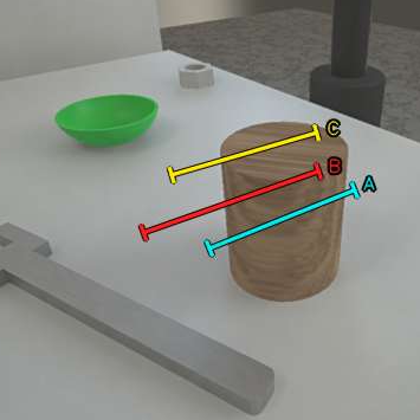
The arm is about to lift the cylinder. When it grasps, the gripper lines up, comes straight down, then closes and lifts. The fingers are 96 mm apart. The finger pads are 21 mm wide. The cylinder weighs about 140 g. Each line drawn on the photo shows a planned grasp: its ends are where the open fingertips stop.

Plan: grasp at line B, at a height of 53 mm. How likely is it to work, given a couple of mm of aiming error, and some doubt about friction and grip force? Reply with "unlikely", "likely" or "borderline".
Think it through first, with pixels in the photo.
Open fingertips: (143, 232) and (318, 171)
Way in: a finger hits the cylinder at (332, 143).
Answer: unlikely
